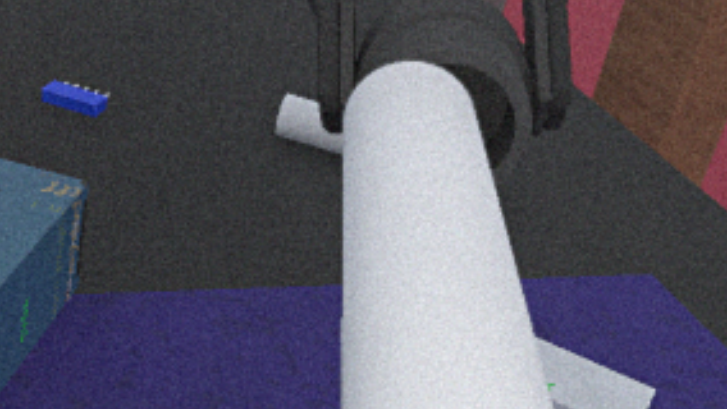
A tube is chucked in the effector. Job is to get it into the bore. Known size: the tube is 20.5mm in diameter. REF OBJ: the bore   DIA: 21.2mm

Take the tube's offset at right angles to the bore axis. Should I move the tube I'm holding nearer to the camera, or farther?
I should move it farther.

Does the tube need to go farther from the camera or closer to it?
Farther from the camera, by 1.9 mm.

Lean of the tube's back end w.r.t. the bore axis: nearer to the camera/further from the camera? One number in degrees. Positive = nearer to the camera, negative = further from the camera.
+1

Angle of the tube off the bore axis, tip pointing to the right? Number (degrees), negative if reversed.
-1
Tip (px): [409, 125]
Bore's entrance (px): [447, 128]
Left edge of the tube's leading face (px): [343, 132]
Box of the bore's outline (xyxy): [380, 63, 515, 188]
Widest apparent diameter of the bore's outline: 136 px
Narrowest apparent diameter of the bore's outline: 124 px
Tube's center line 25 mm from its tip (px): [418, 192]
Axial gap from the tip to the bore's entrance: 1.8 mm
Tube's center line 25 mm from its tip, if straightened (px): [413, 197]
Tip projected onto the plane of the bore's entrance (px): [409, 120]
